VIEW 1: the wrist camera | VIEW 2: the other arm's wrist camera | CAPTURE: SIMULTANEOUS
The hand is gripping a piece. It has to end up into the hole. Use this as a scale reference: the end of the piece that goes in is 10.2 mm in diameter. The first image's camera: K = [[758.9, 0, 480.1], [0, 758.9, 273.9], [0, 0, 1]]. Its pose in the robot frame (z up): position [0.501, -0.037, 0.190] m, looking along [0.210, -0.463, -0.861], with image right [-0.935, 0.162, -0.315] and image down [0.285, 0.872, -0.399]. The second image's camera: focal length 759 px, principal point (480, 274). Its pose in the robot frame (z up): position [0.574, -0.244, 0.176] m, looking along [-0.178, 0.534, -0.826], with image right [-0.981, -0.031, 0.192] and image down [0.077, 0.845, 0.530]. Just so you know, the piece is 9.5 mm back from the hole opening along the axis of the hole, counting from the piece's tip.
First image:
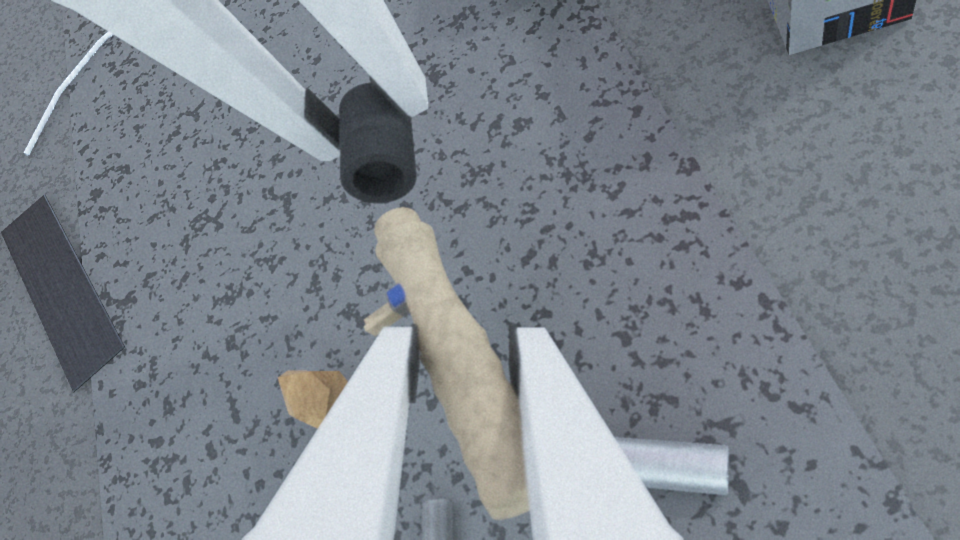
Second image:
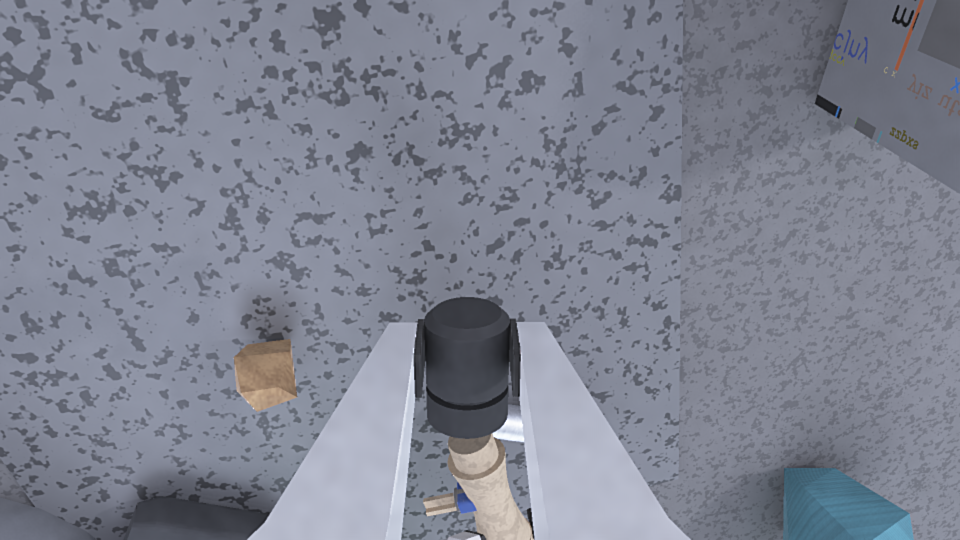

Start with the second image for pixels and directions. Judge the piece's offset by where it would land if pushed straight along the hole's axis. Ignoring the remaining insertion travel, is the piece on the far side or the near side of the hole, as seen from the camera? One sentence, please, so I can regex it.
It is on the far side.

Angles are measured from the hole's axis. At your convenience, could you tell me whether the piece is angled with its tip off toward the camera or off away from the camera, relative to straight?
Toward

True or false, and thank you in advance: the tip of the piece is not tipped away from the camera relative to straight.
True

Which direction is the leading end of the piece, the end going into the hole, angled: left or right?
left

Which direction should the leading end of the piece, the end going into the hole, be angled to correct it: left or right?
right

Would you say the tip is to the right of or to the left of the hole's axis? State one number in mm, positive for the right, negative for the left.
0.4
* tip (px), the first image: (396, 223)
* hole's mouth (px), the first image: (378, 179)
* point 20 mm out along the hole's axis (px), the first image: (382, 251)
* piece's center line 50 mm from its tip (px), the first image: (486, 418)
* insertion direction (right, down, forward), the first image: [-0.12, -0.81, 0.58]
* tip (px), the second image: (469, 437)
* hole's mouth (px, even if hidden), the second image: (467, 415)
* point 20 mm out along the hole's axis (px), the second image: (467, 491)
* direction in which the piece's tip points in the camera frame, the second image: [-0.24, -0.82, -0.52]
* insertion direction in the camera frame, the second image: [0.00, -0.91, -0.41]
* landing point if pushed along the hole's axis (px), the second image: (469, 401)
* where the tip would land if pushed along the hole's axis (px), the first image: (393, 191)

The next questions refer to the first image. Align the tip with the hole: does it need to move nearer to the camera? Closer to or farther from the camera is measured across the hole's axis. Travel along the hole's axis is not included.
yes
